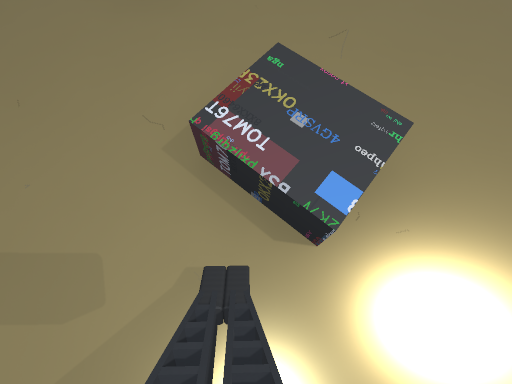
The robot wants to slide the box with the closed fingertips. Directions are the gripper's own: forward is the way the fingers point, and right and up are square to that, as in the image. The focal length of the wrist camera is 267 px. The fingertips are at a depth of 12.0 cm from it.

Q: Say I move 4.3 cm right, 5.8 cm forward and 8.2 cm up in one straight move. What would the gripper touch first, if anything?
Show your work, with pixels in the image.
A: Path of the gripper's tip: (227, 273) to (315, 63)
Height above the table: 1.3 cm to 4.1 cm
After 3.6 cm, a finger hits the box at (278, 193).
Answer: The box
